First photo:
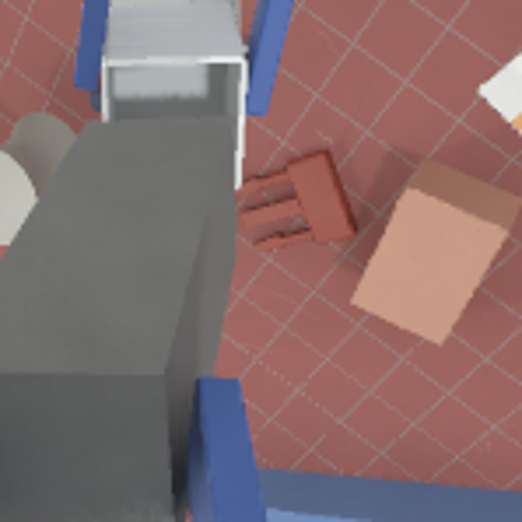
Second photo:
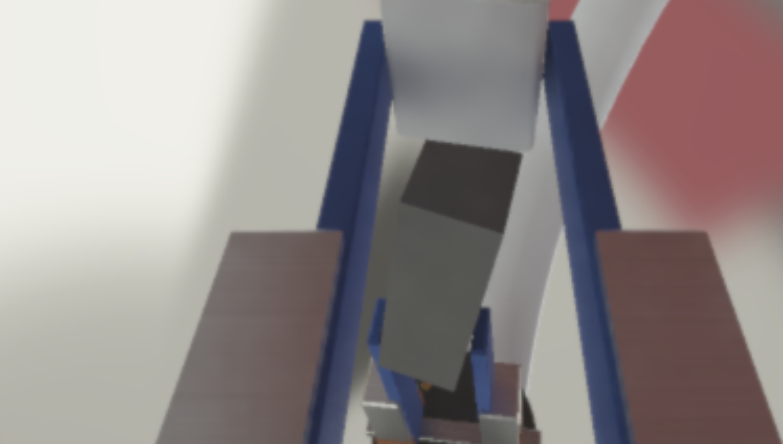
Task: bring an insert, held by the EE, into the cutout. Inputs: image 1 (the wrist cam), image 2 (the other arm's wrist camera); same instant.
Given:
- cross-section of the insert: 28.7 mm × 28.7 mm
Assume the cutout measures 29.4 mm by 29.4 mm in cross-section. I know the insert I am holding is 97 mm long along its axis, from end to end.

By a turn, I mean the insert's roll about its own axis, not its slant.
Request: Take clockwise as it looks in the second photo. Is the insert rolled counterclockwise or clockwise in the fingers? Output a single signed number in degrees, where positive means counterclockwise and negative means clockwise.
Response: -7

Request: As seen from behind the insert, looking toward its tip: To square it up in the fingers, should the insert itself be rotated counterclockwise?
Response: No

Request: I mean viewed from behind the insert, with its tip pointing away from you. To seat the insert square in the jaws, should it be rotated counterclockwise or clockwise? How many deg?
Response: 7° clockwise

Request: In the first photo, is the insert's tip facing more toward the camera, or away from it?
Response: Away

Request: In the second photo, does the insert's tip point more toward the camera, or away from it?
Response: Toward

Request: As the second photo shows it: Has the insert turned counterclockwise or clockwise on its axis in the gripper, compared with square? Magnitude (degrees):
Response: 7° clockwise
